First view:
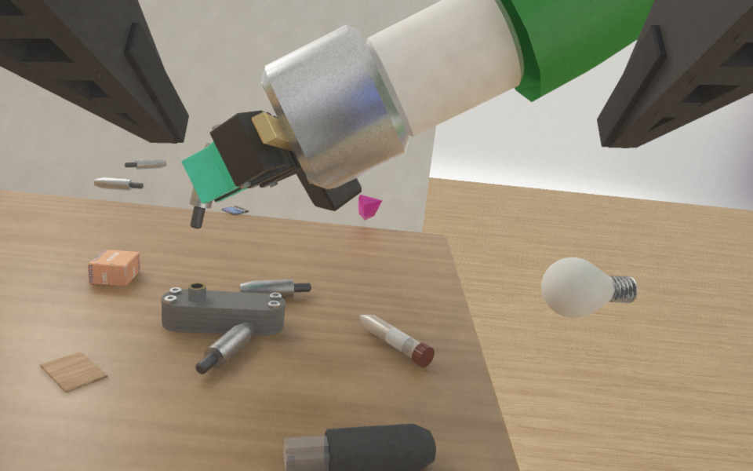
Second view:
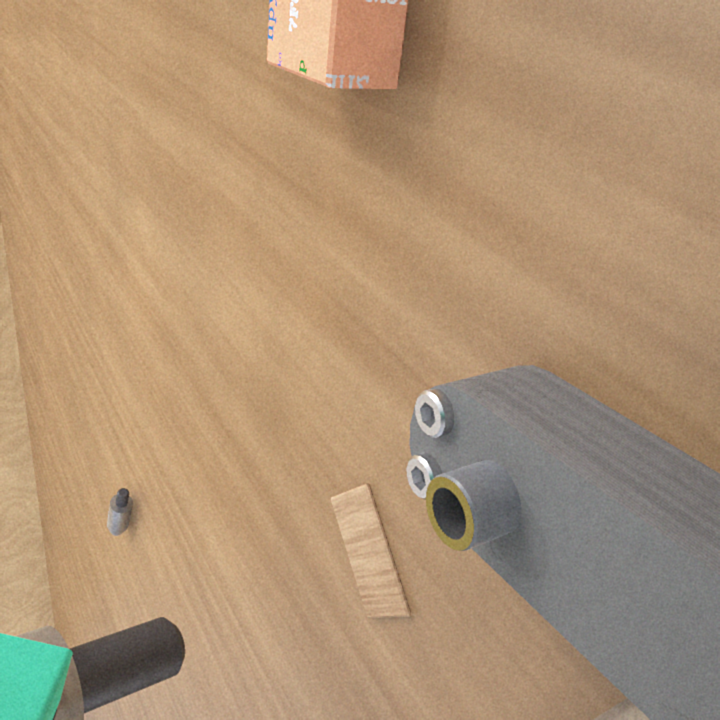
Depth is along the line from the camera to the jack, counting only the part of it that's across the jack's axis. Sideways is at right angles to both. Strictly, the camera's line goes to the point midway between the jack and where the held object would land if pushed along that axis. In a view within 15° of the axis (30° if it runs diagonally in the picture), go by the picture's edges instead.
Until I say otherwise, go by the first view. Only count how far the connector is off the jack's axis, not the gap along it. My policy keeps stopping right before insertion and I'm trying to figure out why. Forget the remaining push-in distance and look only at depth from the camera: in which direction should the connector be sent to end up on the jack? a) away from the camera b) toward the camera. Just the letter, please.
a

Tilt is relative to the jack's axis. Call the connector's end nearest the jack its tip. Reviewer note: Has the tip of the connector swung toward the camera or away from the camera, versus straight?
The tip has swung 9.2° toward the camera.

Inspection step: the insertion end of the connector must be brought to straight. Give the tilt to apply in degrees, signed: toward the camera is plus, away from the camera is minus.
-9.2°

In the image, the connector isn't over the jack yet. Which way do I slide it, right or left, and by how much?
Right, 0.8 mm

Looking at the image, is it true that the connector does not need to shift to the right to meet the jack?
No

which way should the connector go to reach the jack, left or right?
right

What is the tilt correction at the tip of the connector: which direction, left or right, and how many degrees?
Right, 11.4°

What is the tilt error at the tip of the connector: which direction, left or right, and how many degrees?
Left, 11.4°

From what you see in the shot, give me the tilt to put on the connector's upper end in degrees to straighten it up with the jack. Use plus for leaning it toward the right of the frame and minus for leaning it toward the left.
-11.4°
